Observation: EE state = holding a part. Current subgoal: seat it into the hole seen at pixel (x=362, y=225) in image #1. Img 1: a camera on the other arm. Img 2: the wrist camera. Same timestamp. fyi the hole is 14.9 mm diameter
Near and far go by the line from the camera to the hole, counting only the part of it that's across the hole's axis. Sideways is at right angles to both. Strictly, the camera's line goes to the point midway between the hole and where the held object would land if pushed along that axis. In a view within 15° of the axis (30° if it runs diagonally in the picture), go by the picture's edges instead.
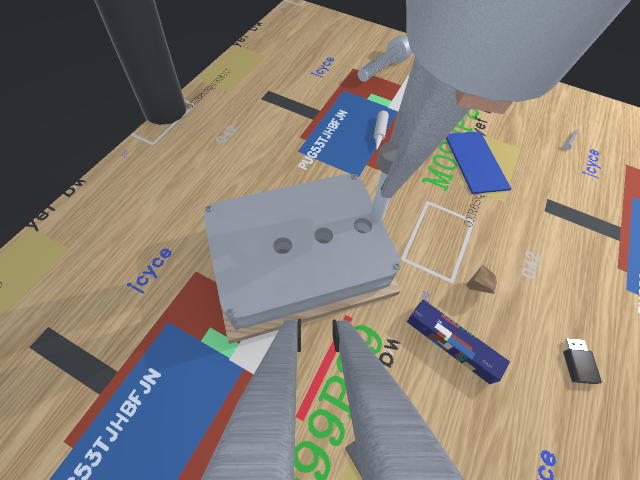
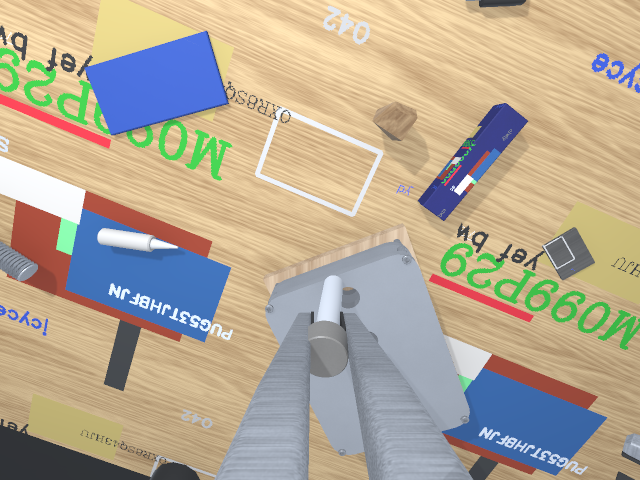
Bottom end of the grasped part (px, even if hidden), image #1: (376, 216)
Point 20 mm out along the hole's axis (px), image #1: (367, 211)
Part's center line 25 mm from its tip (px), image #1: (382, 196)
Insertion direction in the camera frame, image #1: [-0.04, 0.50, 0.86]
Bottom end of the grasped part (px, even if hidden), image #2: (333, 282)
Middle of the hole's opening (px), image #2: (348, 297)
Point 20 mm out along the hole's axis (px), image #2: (349, 314)
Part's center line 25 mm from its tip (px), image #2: (330, 303)
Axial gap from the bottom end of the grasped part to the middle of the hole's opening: 1.9 mm
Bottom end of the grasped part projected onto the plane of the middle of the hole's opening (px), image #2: (333, 281)
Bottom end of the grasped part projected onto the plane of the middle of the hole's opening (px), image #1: (376, 217)
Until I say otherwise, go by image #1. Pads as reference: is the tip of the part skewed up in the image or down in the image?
Down
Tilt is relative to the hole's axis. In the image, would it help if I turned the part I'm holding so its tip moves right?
No
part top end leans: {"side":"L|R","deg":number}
{"side":"L","deg":2}
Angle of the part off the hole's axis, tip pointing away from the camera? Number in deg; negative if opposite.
-2
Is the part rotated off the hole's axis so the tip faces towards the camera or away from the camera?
Towards
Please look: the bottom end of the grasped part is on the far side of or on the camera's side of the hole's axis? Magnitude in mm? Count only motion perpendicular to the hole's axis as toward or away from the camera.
11.7 mm to the far side
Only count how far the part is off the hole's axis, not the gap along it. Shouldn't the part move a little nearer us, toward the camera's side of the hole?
Yes
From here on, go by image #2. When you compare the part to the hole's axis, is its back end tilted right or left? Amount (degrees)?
3° left
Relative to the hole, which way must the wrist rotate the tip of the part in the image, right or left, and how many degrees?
Left, 3 degrees
